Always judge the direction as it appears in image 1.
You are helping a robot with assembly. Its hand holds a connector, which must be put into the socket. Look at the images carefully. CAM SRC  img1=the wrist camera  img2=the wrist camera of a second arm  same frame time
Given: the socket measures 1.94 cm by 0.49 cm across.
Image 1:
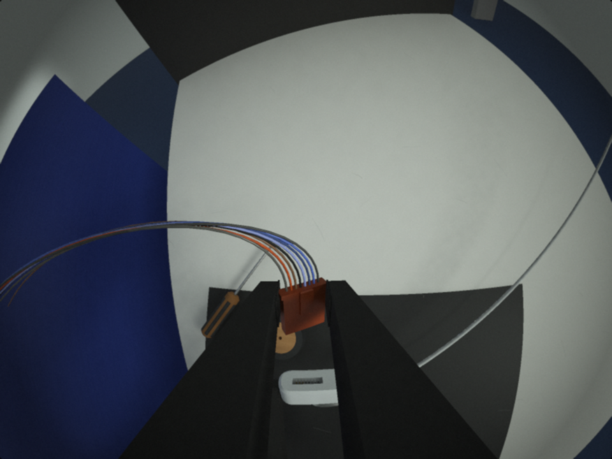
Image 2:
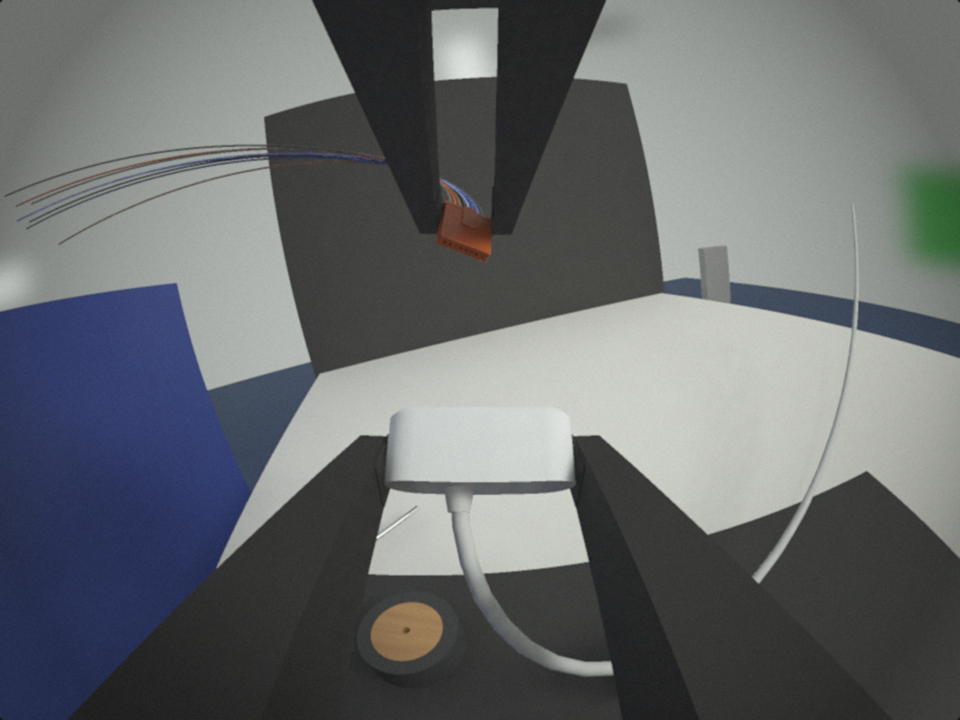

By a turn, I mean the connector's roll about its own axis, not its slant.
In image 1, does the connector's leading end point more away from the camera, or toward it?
away
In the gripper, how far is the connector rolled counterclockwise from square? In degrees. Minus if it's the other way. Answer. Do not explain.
+27
